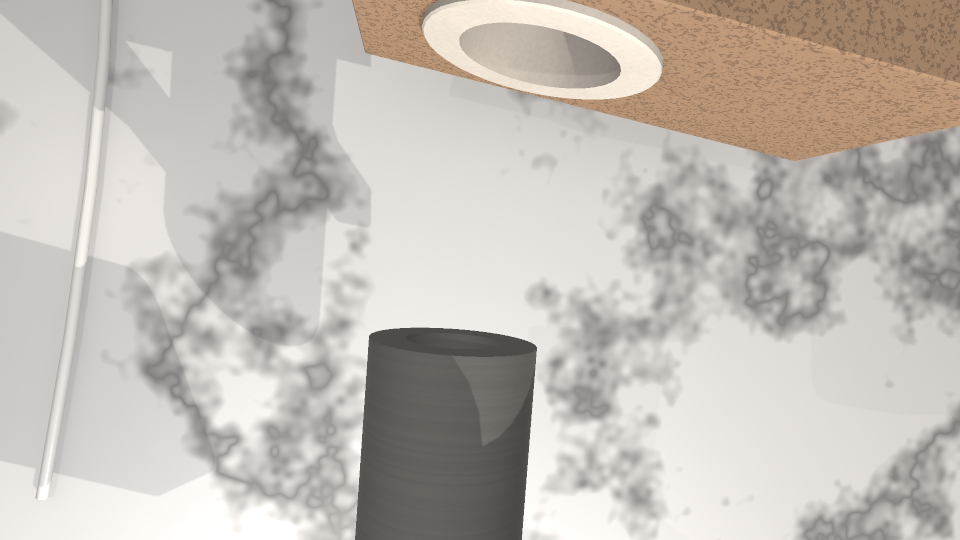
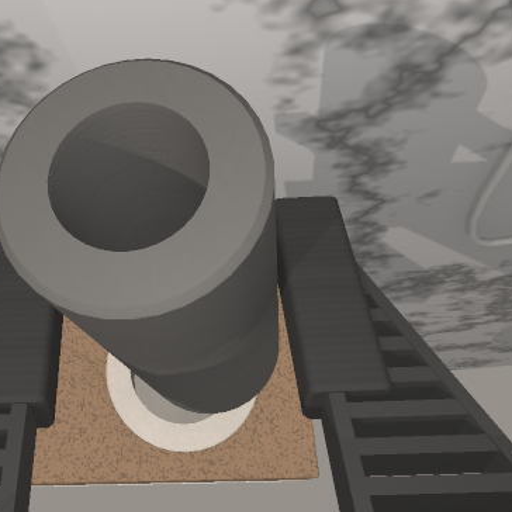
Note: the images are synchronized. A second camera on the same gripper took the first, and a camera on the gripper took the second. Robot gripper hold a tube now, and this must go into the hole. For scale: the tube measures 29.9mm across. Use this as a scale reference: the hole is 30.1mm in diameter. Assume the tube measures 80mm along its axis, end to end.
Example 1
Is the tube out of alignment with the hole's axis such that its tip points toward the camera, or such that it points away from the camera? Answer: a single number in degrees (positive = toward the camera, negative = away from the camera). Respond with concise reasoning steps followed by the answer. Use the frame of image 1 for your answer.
If it were straight, the tube would be seen about 98° from end-on
It's seen about 99° from end-on
Its tail end leans 99 - 98 = 1° away from the camera, so its tip points toward the camera
Answer: 1

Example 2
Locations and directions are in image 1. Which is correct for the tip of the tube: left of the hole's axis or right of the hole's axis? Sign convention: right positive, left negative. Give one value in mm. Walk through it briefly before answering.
Tip at (453, 340), hole at (538, 59)
Gap along the axis ≈ 53.4 mm
Pushed straight in, it lands at (516, 46)
Its miss has a component of 24.5 px left
Scale that way ≈ 5.54 px/mm
Offset = 24.5 / 5.54 = 4.4 mm
Answer: -4.4

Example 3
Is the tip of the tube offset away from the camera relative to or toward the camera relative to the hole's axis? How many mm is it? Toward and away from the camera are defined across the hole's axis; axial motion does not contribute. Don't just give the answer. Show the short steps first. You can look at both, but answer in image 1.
Tip at (453, 340), hole at (538, 59)
Gap along the axis ≈ 53.4 mm
Pushed straight in, it lands at (516, 46)
Its miss has a component of 8.1 px toward the camera
Scale that way ≈ 1.97 px/mm
Offset = 8.1 / 1.97 = 4.1 mm
Answer: 4.1 mm toward

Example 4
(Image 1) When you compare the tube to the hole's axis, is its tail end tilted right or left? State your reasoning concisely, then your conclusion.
Tip at (453, 340)
30 mm back along its center line: (441, 505)
If it were straight, that would be at (418, 502)
The difference has a component of 22.7 px right
At about 5.55 px/mm, that's 22.7 / 5.55 = 4.1 mm
Its tail end leans asin(4.1 / 30) = 8° that way, so its tip points left
Answer: right

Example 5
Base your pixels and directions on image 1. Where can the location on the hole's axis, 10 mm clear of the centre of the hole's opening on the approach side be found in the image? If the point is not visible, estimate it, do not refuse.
(527, 112)

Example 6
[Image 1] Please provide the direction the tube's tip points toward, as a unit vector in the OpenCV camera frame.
[0.08, -1.00, -0.04]

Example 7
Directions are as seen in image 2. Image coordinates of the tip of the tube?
(206, 338)

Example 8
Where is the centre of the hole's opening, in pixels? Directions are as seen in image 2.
(182, 367)

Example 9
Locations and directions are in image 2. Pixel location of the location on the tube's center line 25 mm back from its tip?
(192, 308)

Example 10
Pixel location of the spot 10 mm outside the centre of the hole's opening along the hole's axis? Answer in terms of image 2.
(182, 360)

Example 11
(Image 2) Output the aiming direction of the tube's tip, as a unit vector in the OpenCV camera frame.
[0.19, 0.45, 0.87]

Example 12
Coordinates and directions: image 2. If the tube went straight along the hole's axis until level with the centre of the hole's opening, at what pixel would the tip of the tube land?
(200, 380)

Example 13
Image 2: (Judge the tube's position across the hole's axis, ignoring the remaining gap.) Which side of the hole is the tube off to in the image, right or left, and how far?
Right, 4.9 mm

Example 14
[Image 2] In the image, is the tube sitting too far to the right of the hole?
Yes

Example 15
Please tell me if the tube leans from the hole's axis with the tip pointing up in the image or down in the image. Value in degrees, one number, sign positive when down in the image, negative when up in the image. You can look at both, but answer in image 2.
0

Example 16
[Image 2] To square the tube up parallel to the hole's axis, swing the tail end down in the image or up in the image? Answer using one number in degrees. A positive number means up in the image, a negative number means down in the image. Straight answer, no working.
0
